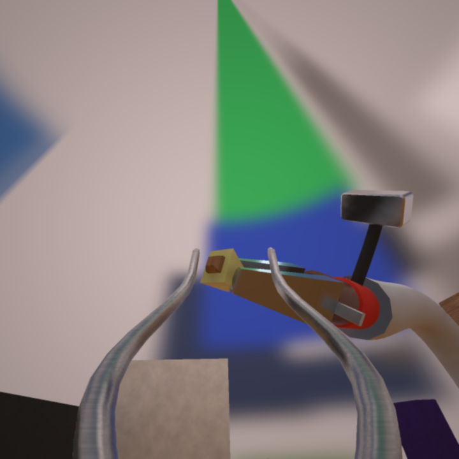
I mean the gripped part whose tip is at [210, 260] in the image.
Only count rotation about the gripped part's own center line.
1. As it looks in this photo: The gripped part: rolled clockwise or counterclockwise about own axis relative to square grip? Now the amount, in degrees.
27 degrees counterclockwise
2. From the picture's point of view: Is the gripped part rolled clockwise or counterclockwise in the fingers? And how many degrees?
27 degrees counterclockwise
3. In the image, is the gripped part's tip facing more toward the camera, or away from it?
Toward
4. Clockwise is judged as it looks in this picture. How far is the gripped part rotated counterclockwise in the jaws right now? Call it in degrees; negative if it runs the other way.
27
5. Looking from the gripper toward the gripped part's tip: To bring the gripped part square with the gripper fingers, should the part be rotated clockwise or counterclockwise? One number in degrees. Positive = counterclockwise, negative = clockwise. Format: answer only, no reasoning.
27
